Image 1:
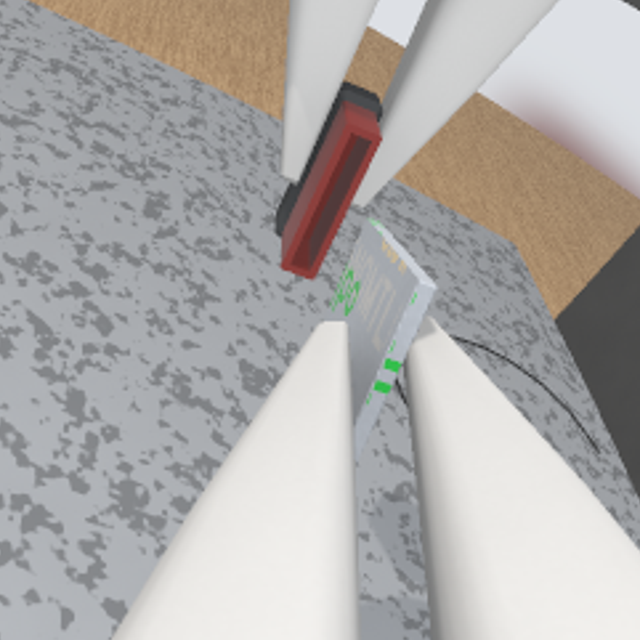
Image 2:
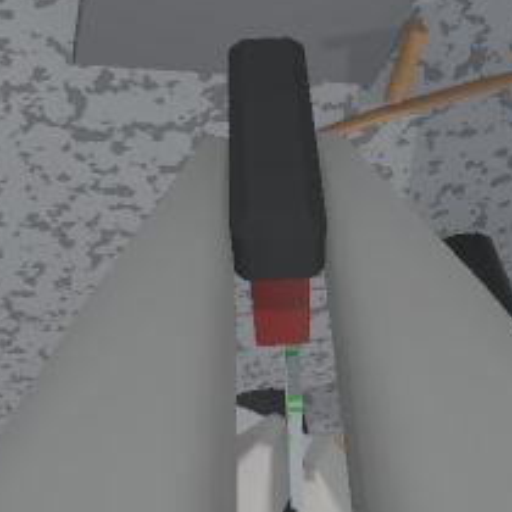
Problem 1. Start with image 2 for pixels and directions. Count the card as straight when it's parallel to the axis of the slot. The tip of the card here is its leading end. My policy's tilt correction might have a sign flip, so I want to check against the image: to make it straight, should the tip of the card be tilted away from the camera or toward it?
The tip should be tilted toward the camera.

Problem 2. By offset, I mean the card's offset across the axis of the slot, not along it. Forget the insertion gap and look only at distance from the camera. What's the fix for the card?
Move it toward the camera.

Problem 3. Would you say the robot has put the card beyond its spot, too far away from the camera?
Yes

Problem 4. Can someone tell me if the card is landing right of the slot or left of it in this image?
It's landing right of it.
